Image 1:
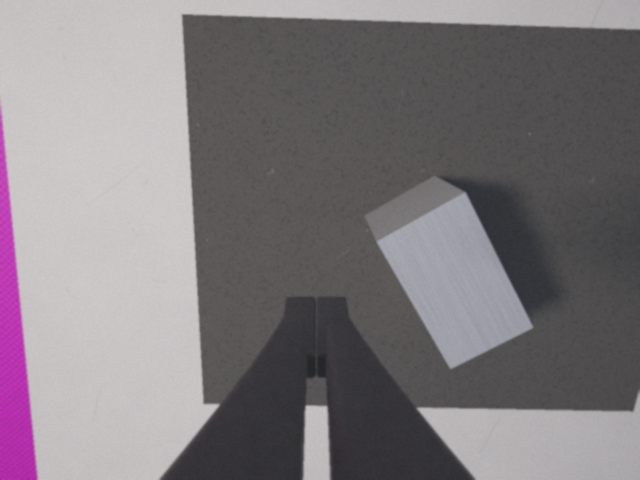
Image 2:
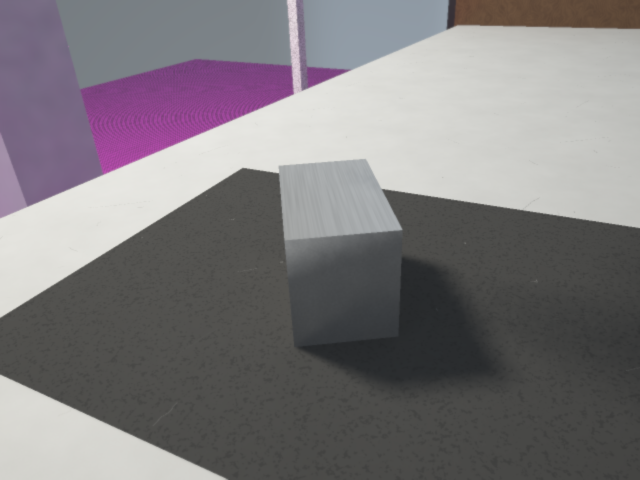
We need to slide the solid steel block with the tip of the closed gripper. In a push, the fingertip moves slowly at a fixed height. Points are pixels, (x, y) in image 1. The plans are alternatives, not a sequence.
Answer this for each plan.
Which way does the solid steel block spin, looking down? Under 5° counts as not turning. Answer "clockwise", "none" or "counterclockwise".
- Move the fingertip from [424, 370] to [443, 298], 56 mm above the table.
counterclockwise
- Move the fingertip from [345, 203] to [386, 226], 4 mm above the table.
none
